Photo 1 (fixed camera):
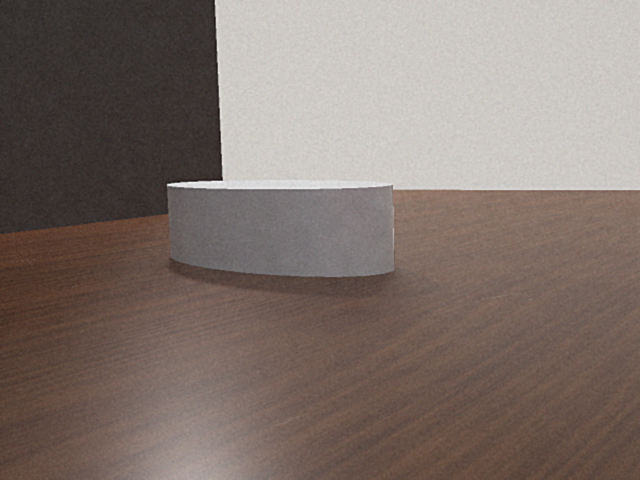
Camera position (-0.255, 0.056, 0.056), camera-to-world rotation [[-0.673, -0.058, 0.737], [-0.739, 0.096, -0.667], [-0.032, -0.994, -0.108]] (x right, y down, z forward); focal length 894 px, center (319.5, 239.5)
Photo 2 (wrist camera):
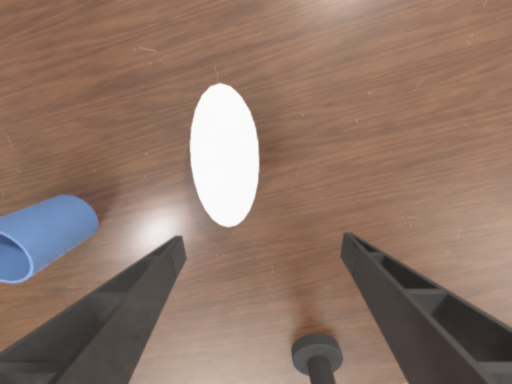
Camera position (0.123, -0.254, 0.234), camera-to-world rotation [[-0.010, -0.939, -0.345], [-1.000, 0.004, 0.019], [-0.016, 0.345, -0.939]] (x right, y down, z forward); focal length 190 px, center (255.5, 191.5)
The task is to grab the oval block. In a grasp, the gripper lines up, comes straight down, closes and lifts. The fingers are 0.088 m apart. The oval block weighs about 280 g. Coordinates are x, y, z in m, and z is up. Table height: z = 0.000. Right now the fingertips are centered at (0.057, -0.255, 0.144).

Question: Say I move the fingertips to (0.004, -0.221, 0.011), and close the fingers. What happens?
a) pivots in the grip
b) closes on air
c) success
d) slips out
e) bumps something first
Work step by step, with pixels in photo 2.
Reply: Open fingertips: (201, 219) and (268, 218)
Their height above the table: 0.011 m
Way in: clear.
The fingers overlap it by 0.026 m from their tips.
They meet a corner or a slope.
That's too steep for friction to hold.
Answer: d

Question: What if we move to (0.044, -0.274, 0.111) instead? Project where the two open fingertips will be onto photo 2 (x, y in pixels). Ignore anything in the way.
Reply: (228, 235) and (346, 233)

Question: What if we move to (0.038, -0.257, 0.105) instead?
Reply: (208, 238) and (320, 236)

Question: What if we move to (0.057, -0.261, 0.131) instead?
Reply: (201, 234) and (342, 232)

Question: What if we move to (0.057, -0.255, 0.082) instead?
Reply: (211, 203) and (312, 201)
